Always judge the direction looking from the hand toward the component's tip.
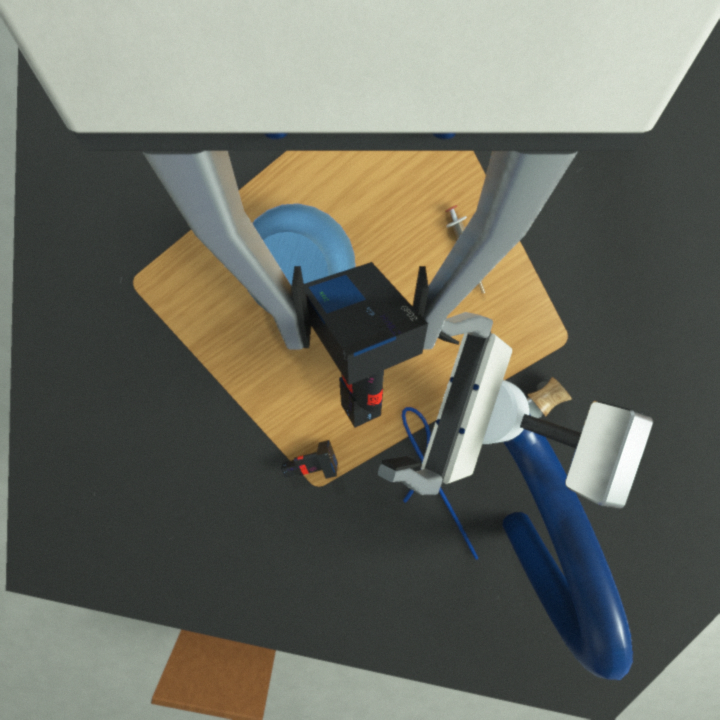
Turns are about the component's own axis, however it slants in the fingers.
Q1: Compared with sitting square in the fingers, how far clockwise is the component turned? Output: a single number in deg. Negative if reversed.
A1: -28
